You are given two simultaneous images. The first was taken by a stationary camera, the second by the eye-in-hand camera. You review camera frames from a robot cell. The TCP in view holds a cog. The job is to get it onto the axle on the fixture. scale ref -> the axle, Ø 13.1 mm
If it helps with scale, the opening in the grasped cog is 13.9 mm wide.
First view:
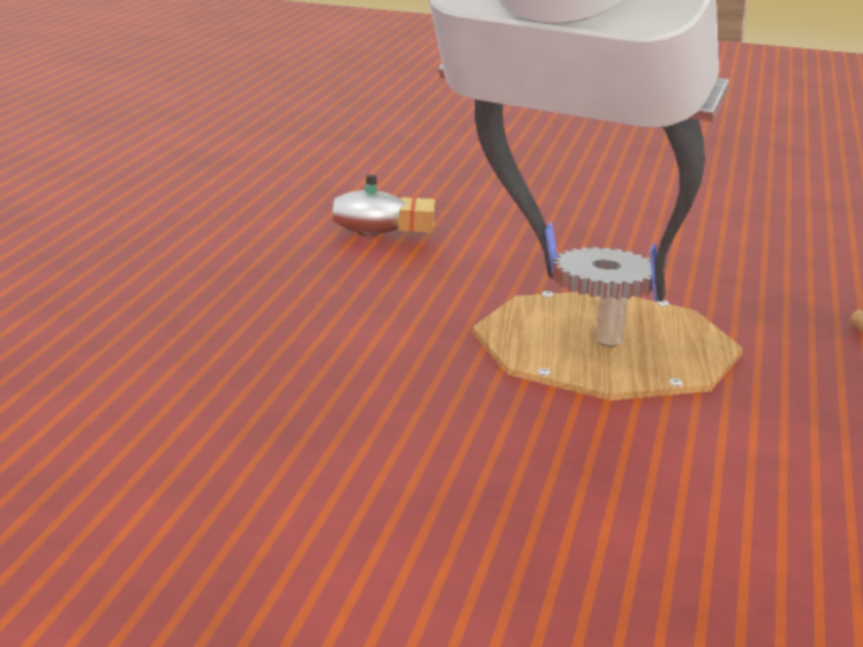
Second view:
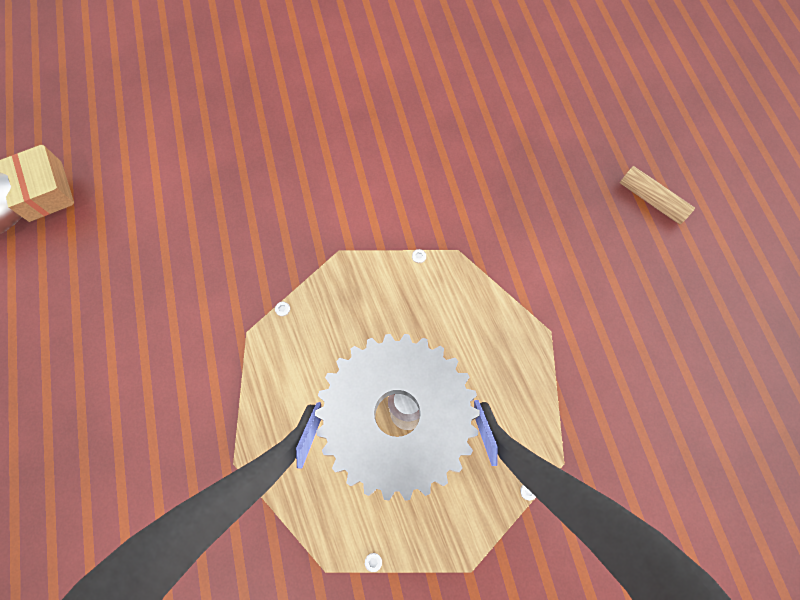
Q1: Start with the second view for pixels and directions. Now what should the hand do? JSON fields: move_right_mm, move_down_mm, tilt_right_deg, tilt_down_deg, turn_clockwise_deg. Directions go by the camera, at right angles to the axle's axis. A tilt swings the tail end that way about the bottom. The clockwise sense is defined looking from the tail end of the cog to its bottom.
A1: {"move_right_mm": 3.3, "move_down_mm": -5.1, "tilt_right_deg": 0, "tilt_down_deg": 0, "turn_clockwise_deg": 0}
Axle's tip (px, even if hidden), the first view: (615, 278)
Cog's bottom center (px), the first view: (605, 280)
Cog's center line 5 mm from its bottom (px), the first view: (606, 270)
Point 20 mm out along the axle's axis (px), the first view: (619, 238)
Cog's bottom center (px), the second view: (397, 416)
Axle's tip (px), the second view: (408, 399)
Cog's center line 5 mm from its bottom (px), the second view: (397, 414)
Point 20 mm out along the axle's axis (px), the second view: (408, 388)
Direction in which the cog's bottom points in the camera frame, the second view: [0.01, 0.33, 0.94]
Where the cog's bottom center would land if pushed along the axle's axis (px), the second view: (397, 416)
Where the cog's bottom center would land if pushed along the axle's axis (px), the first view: (605, 280)
